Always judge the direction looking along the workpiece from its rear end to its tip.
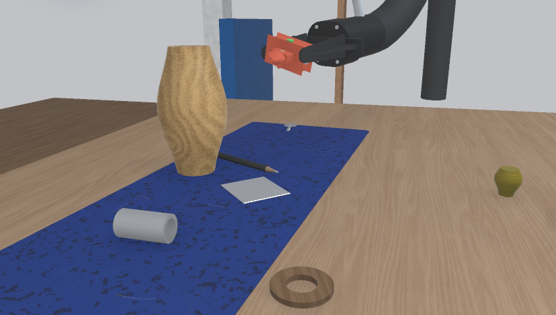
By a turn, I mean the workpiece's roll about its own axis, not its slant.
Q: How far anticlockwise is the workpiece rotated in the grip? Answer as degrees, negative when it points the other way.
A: 15
